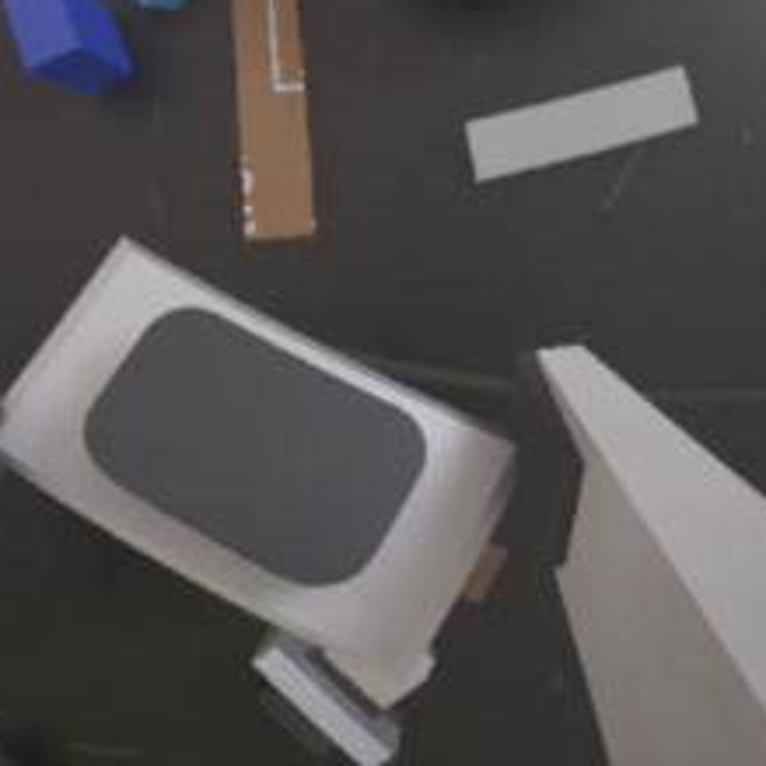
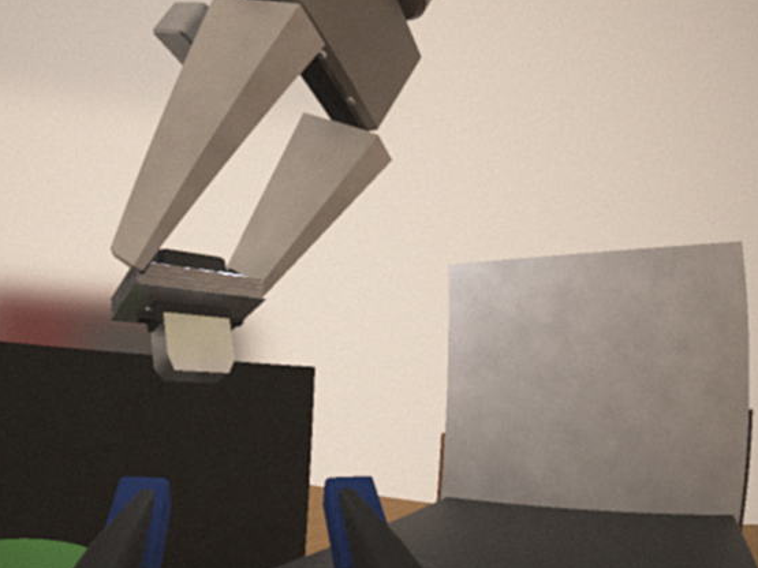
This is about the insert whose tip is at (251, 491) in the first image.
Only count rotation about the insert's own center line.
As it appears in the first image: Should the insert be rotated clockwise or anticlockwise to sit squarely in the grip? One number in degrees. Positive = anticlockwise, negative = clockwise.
31

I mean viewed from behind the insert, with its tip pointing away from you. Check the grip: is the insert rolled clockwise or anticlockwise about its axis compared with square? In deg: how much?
clockwise, 31 degrees

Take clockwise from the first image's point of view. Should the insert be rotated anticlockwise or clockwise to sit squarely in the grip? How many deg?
anticlockwise, 31 degrees

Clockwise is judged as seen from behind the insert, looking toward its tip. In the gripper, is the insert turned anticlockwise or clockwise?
clockwise
